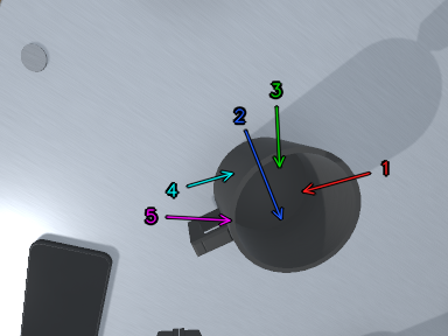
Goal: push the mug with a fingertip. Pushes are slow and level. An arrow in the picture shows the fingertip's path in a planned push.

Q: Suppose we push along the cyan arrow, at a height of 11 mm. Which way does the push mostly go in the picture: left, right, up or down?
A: right

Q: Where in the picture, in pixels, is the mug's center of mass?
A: [265, 199]

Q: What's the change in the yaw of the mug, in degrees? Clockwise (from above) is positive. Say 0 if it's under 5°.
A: 14
